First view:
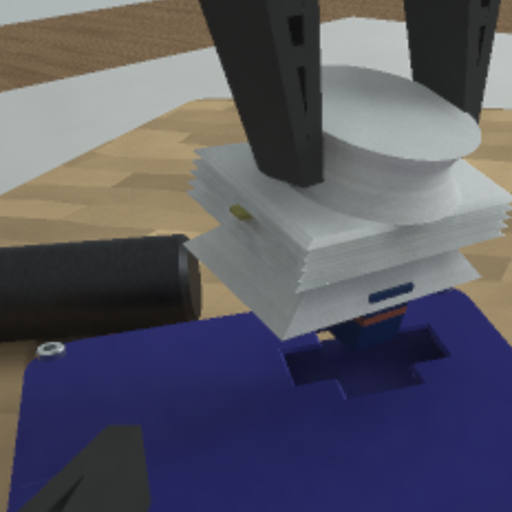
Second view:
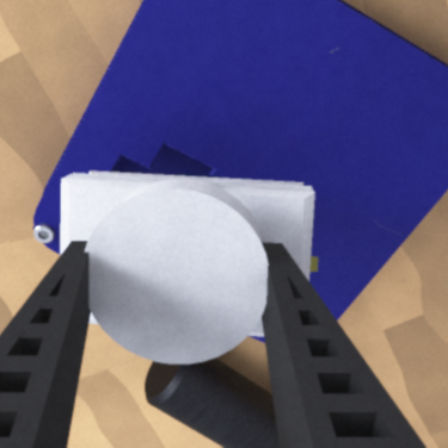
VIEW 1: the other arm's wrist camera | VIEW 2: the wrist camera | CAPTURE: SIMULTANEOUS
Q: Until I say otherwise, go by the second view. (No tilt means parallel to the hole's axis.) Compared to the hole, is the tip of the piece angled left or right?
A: Right.
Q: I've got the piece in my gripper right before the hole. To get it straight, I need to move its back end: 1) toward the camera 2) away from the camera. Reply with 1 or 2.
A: 2
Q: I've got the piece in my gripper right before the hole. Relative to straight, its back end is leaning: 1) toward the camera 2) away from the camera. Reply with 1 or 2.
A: 1
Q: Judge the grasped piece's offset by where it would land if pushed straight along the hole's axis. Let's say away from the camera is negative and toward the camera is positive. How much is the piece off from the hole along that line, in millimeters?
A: +2 mm
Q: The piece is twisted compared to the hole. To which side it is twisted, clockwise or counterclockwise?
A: Counterclockwise
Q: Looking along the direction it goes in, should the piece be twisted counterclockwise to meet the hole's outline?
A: No.
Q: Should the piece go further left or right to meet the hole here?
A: left
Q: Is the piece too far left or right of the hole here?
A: right
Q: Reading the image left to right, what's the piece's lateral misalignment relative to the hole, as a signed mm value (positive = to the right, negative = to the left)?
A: +10 mm
